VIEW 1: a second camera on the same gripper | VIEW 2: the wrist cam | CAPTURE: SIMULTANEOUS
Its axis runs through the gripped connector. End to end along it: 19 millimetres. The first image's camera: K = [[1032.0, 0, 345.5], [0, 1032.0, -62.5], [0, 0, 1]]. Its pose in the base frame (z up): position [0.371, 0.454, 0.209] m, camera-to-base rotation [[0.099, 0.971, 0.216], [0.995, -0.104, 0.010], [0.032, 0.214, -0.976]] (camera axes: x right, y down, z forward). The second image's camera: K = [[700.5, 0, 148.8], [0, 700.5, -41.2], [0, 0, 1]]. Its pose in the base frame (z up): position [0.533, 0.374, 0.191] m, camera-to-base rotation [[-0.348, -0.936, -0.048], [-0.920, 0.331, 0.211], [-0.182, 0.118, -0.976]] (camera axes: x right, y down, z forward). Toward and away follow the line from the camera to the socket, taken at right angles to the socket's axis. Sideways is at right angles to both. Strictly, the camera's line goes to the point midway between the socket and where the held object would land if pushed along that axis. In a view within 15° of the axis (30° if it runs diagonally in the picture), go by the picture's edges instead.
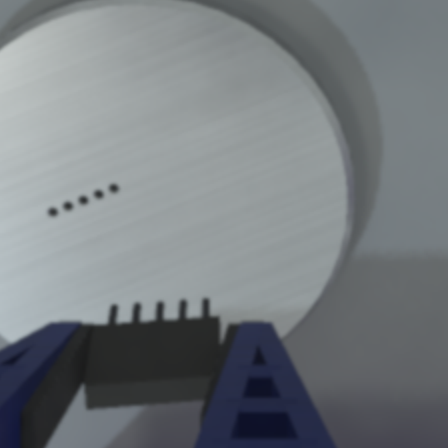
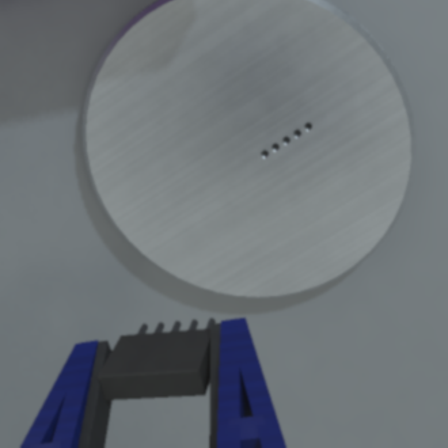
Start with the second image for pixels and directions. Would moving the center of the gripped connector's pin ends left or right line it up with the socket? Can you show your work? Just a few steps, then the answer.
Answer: Leading end at x=177, y=324, socket at x=286, y=140
Gap along the axis ≈ 57.2 mm
Pushed straight in, it lands at x=207, y=194
Its miss has a component of 72.8 px left
Scale that way ≈ 3.74 px/mm
Offset = 72.8 / 3.74 = 19.5 mm
So: Right
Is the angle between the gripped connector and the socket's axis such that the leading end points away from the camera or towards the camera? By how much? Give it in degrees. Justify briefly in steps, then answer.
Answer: If it were straight, the gripped connector would be seen about 35° from end-on
It's seen about 33° from end-on
Its rear end leans 35 - 33 = 2° towards the camera, so its leading end points away from the camera
So: Away, 2°
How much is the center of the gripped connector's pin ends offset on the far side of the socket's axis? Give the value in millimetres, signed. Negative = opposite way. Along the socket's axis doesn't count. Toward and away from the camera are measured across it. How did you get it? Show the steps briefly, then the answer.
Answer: The second image: leading end at x=177, y=324, socket at x=286, y=140
The first image: leading end at x=160, y=304, socket at x=83, y=200
Let g be the gap along the axis, d the offset away from the second image's camera, and s the offset to the right in the second image
s ≈ -19.4 mm
In the second image it looks 35.3 mm out along the axis: 0.36 g + 0.92 d + 0.13 s = 35.3
In the first image it looks 9.7 mm out along the axis: 0.48 g - 0.87 d + 0.09 s = 9.7
Solving: g = 57.5 mm, d = 18.6 mm
So: 18.6
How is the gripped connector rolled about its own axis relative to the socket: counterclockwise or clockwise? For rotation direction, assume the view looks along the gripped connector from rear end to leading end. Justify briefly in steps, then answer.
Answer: Across its leading end, its midline runs from x=141, y=327 to x=215, y=321
Matched to the socket, that would run from x=147, y=340 to x=209, y=306
So it's rolled about 22° clockwise
So: Clockwise
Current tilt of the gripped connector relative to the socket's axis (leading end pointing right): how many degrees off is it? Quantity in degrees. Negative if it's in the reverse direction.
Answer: 7
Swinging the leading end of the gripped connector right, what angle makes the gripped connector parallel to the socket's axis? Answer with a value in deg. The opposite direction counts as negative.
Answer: -7
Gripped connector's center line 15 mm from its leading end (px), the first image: x=155, y=371
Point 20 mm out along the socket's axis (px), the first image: x=60, y=248
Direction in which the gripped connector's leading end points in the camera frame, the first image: [-0.12, -0.30, 0.95]
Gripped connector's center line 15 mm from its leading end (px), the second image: x=156, y=371
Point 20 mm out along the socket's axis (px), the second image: x=287, y=171
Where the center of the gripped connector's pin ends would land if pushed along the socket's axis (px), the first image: x=199, y=150
